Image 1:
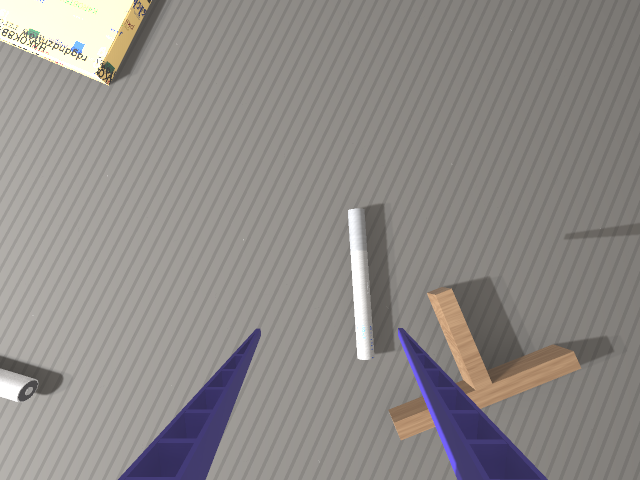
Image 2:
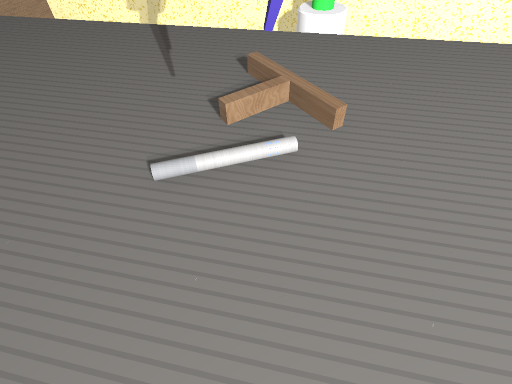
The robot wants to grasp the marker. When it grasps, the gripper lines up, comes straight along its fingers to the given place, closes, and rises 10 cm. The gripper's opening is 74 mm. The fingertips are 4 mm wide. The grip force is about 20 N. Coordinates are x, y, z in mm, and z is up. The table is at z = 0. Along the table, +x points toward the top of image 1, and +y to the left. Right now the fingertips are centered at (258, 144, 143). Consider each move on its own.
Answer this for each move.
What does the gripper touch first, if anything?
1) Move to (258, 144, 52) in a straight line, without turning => Nothing
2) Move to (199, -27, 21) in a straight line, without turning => The T-shaped block
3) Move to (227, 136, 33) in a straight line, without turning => Nothing
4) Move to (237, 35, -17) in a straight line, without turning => The T-shaped block
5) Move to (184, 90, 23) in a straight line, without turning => Nothing
